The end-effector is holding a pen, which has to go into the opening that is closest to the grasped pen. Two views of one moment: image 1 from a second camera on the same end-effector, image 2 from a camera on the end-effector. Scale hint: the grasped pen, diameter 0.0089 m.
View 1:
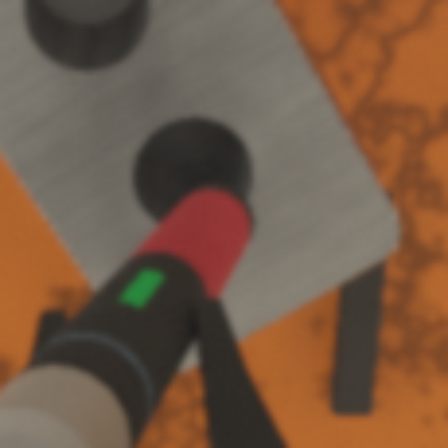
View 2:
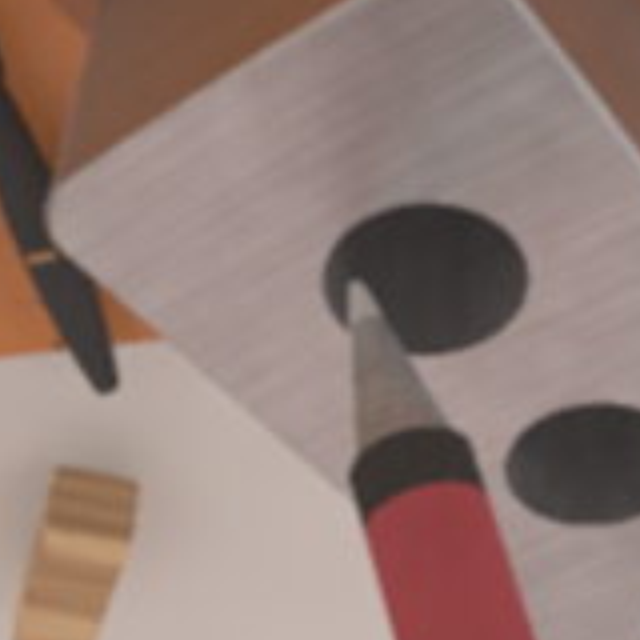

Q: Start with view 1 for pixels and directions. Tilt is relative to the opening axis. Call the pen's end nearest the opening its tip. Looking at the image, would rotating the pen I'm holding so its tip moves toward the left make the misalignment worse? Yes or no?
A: No

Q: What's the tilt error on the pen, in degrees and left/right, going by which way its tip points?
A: 10° right

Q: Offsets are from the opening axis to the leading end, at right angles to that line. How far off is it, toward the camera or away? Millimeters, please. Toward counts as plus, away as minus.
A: -4 mm

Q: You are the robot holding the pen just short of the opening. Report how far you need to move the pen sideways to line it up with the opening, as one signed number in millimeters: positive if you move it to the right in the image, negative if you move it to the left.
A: -4 mm

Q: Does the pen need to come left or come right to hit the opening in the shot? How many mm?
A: Left, 4 mm

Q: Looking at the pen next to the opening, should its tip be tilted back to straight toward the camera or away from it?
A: Its tip should be tilted back toward the camera.

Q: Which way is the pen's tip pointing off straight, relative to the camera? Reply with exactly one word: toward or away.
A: away
